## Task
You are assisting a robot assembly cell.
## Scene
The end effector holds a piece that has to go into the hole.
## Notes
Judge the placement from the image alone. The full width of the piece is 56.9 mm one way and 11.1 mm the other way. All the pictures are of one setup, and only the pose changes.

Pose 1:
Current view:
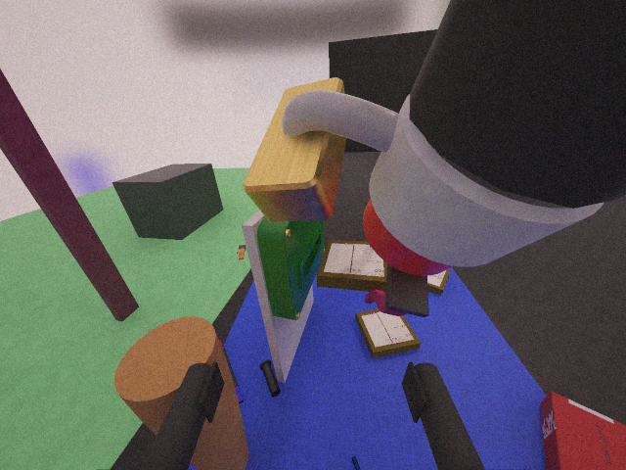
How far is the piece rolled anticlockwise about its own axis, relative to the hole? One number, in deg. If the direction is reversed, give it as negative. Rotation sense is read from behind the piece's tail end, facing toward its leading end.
0
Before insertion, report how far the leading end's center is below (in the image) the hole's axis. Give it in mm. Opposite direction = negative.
4.8
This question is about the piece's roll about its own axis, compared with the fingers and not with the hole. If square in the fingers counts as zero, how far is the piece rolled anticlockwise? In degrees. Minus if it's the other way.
-31
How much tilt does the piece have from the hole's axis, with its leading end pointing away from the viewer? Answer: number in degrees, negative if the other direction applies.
-1

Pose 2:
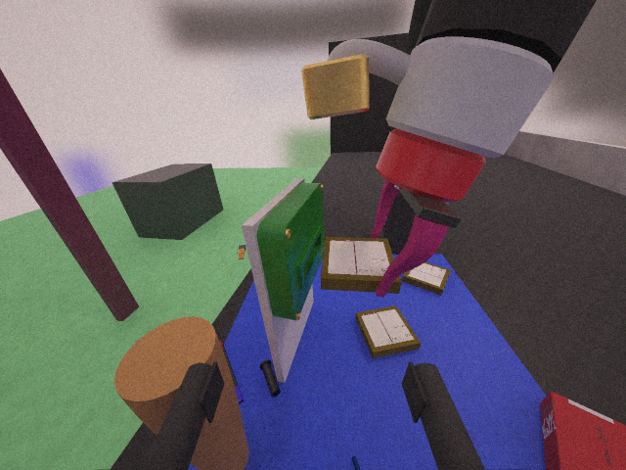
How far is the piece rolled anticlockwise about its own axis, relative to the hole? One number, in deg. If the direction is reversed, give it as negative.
2
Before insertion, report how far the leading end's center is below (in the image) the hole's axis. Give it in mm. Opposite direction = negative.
4.1
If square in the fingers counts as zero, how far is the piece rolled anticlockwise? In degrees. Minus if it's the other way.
2
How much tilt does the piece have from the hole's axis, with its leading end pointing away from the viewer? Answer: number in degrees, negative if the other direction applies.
-9

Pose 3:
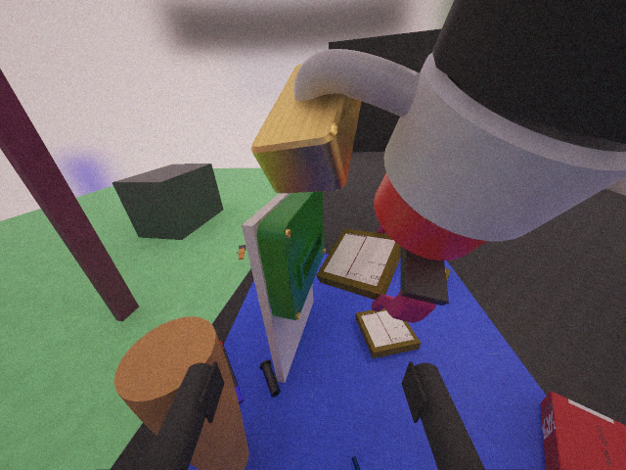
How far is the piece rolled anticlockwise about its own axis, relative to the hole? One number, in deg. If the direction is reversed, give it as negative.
20
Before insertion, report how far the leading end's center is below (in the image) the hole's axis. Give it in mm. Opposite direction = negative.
-2.1
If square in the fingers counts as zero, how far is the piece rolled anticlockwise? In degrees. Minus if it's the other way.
-10
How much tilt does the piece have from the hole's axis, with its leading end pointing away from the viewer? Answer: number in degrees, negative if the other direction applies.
21

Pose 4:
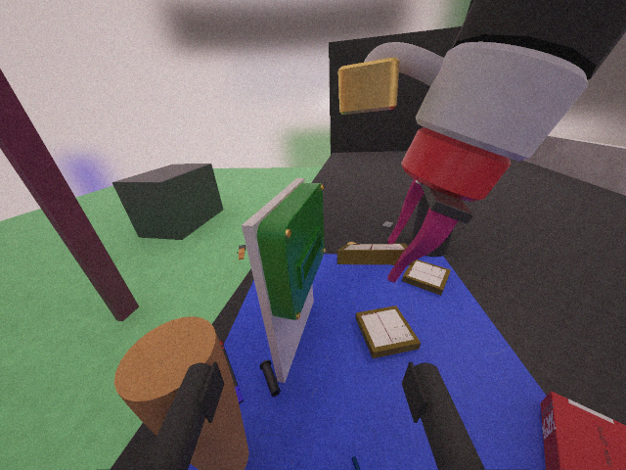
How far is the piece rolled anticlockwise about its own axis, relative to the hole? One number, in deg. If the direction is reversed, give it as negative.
-26
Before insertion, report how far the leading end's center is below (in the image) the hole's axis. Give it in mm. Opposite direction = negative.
-4.0
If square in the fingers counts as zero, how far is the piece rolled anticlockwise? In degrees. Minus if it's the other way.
-25
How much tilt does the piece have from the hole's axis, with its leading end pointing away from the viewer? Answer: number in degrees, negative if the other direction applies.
2

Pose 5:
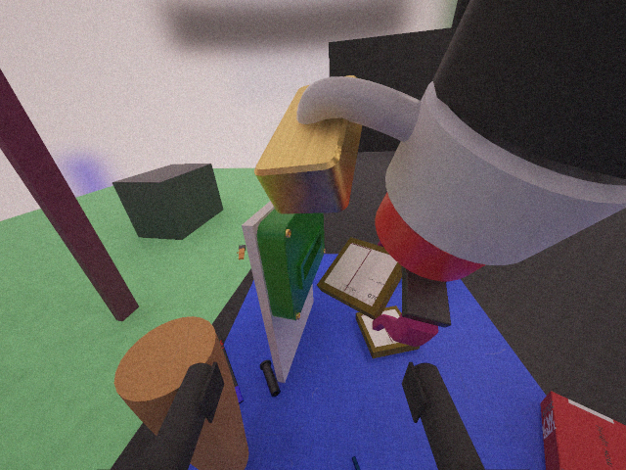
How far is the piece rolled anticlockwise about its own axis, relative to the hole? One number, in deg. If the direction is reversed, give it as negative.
25
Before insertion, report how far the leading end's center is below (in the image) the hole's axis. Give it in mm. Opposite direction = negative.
5.8
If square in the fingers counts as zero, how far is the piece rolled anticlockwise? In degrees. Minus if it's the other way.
-4
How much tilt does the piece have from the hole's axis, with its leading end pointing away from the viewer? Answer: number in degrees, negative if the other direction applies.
26

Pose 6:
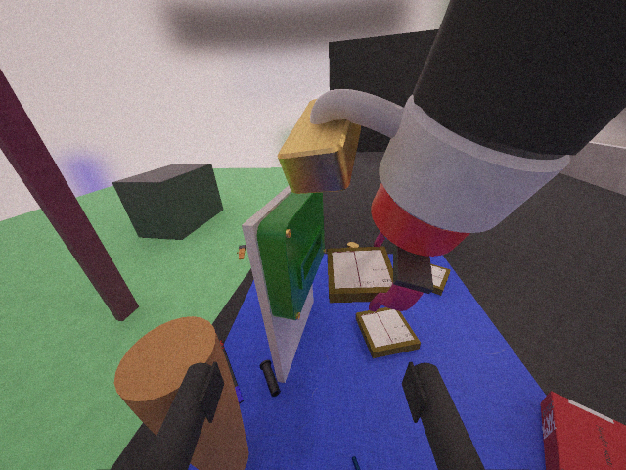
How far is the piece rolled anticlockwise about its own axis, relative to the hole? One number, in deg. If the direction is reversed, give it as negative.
7
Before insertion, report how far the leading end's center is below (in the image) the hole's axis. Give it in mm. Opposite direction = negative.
15.5
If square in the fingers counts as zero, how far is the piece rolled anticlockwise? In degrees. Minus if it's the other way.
-14
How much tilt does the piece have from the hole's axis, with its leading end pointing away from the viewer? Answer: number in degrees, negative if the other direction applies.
-10

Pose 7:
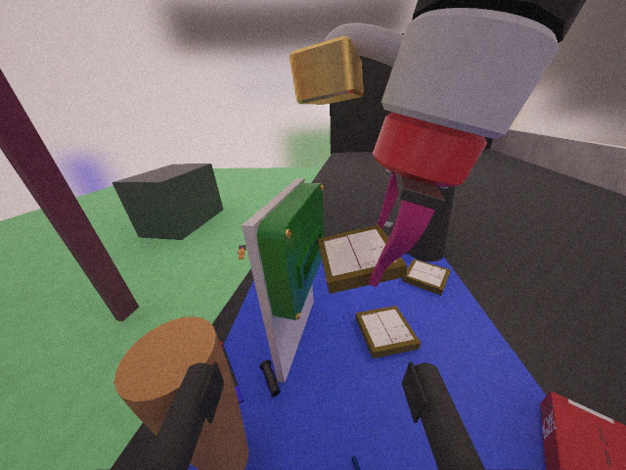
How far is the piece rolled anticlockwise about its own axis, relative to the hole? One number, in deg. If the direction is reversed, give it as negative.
5
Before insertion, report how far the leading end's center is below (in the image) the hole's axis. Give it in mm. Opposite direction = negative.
6.8
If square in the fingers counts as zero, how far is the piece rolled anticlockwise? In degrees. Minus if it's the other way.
7
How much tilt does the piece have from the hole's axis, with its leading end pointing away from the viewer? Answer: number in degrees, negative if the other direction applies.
-11

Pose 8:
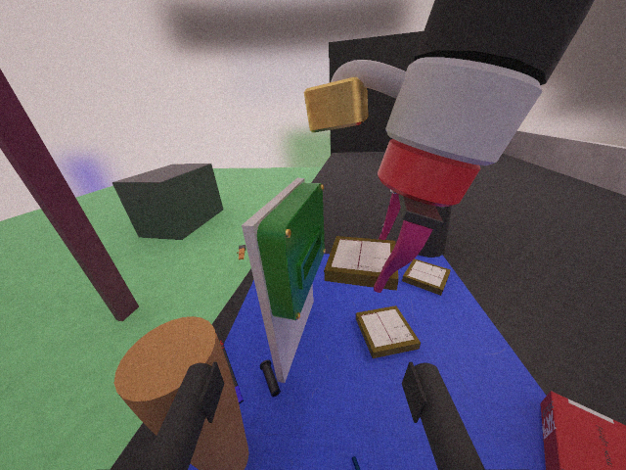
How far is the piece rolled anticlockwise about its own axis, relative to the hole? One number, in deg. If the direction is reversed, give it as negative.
0
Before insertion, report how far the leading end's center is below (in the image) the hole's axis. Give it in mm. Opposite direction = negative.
0.0
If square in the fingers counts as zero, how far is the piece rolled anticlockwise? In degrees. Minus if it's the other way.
0
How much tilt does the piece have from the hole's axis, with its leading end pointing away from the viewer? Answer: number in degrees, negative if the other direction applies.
0
